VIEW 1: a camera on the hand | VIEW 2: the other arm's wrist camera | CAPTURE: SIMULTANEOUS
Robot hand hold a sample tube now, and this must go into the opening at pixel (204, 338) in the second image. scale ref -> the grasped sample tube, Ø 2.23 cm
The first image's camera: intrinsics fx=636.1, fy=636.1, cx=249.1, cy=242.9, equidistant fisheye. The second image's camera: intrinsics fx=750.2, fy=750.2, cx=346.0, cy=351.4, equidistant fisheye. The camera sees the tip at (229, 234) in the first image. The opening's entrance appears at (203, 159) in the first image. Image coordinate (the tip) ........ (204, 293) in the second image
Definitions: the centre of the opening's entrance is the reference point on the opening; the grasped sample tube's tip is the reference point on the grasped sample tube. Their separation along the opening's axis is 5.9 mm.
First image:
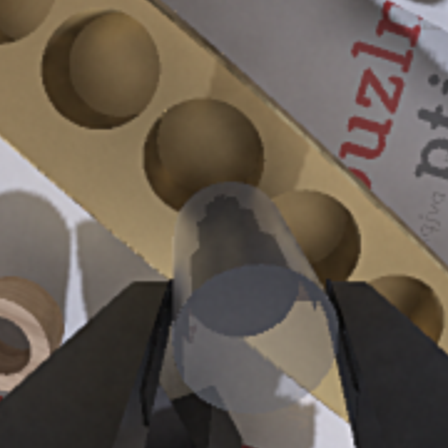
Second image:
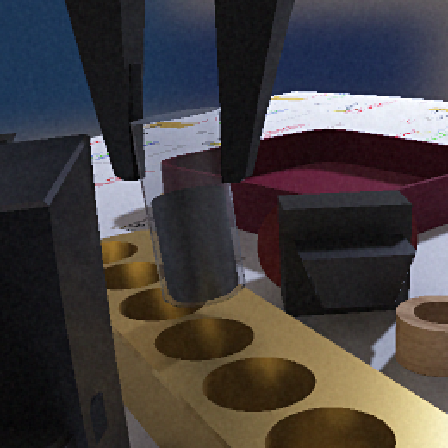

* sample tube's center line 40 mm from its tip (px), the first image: (250, 319)
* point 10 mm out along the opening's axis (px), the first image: (199, 169)
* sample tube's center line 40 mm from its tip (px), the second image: (179, 144)
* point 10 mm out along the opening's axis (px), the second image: (201, 300)
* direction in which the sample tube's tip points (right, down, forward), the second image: [0.11, 0.90, 0.42]
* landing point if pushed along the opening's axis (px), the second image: (206, 314)
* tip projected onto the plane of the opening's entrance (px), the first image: (230, 226)
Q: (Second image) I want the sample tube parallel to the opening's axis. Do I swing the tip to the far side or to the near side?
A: far side
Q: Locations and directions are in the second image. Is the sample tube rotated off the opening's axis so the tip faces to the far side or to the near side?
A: near side
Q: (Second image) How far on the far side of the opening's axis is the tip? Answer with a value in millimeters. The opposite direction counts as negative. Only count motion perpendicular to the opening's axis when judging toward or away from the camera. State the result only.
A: 15.3
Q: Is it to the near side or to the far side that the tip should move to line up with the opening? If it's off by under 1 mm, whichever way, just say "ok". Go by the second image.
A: near side
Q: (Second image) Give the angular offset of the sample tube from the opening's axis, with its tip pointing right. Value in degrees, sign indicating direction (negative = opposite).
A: 6
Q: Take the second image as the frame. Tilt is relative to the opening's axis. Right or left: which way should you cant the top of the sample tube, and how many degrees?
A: Right, 6 degrees
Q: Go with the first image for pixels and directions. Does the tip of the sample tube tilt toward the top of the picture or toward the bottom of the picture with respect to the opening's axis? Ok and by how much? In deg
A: 0°
